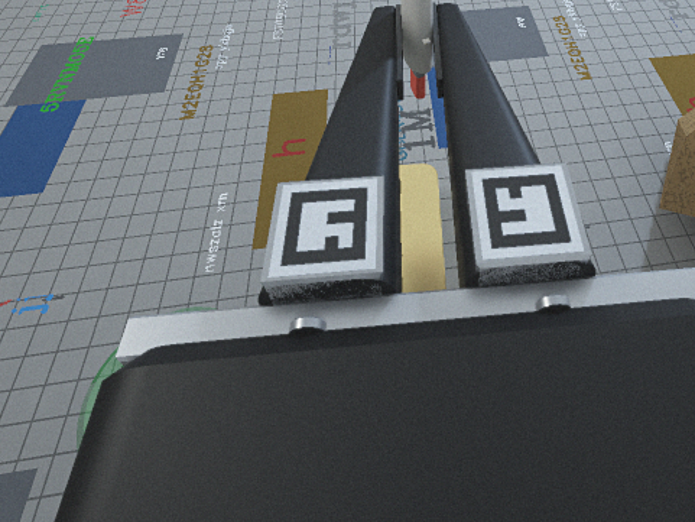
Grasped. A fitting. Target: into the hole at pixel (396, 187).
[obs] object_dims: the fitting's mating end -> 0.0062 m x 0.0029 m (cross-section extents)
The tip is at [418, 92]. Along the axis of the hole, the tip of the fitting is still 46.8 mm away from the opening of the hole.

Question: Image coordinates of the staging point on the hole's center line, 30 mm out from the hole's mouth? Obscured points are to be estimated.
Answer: [390, 129]
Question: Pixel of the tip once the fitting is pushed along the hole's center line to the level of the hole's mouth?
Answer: [422, 187]
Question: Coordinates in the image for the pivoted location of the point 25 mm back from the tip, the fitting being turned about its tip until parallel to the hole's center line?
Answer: [414, 24]
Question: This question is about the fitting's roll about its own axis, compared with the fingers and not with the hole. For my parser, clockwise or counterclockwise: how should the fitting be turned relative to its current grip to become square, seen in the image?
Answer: clockwise
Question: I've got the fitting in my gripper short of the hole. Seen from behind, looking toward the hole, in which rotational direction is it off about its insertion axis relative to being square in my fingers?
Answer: Counter-clockwise
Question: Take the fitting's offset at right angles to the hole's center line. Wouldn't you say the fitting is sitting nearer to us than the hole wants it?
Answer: Yes
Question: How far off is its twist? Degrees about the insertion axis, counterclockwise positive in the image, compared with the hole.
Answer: +17
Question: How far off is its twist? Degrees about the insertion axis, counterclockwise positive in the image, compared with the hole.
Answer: +17
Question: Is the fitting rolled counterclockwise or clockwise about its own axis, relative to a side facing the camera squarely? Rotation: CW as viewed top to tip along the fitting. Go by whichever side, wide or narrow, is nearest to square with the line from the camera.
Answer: counterclockwise
